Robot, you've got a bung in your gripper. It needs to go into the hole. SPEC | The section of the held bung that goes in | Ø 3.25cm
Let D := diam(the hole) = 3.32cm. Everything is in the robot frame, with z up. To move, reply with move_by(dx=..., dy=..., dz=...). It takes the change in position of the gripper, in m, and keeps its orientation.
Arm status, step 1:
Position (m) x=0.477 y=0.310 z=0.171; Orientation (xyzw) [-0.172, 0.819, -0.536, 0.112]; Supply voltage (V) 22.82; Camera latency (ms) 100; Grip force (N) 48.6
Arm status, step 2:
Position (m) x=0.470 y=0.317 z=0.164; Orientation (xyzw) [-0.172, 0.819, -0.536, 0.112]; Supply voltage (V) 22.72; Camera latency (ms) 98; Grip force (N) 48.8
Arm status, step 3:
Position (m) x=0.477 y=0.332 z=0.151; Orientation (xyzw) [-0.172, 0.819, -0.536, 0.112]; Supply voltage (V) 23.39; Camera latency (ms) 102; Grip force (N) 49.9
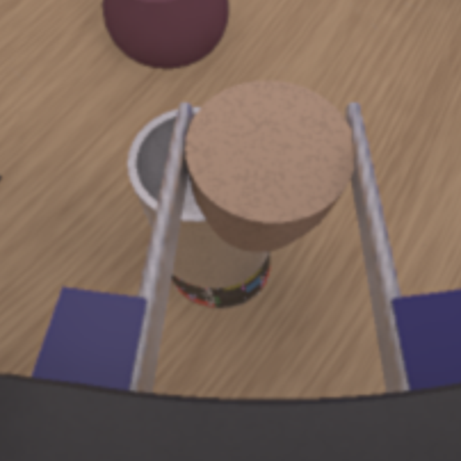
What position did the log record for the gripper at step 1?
x=0.477 y=0.310 z=0.171
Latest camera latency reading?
102 ms
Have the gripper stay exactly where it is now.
move_by(dx=0.000, dy=0.000, dz=0.000)
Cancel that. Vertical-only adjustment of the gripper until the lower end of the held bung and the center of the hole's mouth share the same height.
move_by(dx=0.000, dy=0.000, dz=-0.012)
